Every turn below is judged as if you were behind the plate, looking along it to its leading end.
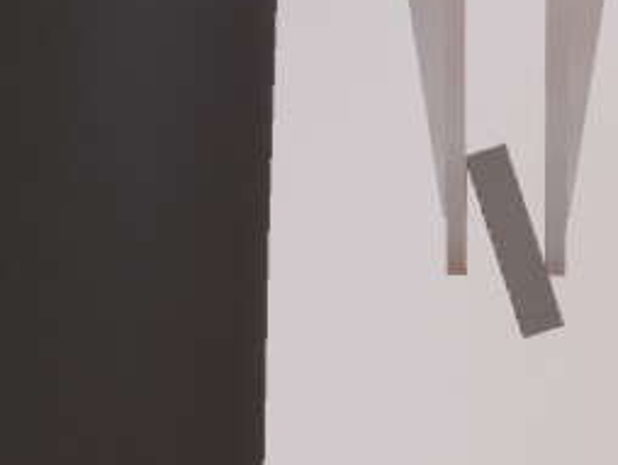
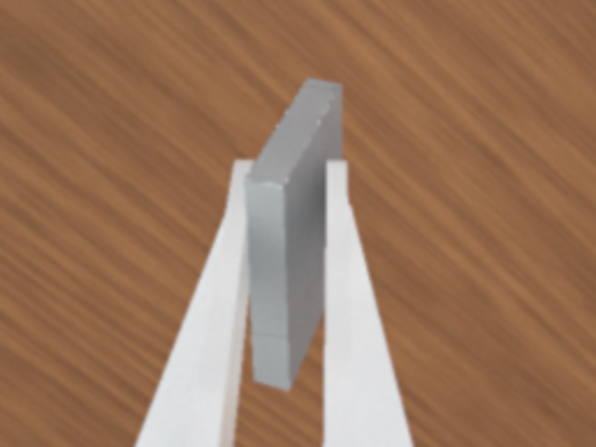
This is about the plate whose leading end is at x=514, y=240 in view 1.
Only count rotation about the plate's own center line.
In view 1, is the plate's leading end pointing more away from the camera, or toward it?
toward

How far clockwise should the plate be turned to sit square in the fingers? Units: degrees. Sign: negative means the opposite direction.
-18
